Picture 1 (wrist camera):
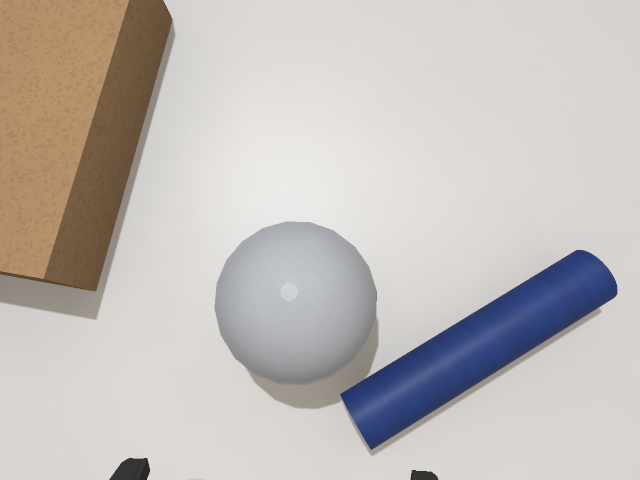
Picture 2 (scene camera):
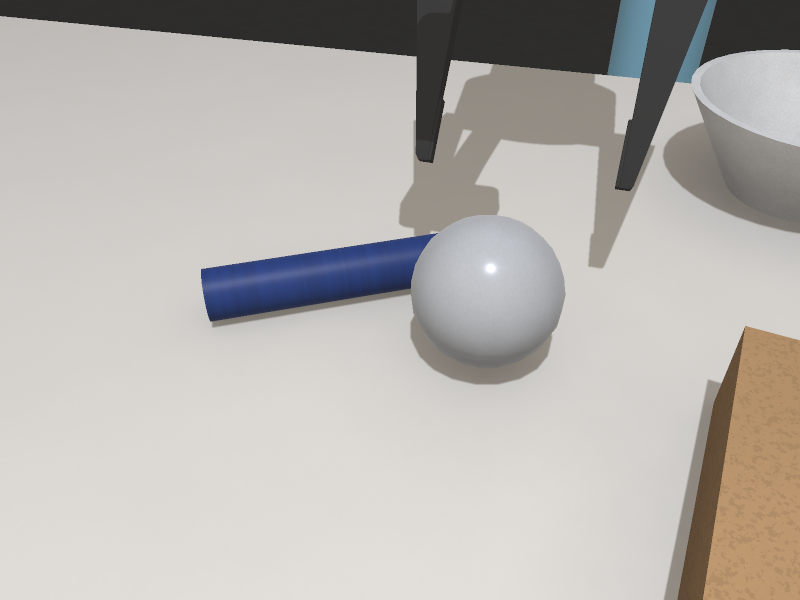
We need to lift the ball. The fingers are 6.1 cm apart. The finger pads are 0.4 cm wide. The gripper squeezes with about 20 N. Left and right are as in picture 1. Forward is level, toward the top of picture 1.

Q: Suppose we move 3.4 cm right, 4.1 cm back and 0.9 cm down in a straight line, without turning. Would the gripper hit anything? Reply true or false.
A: false
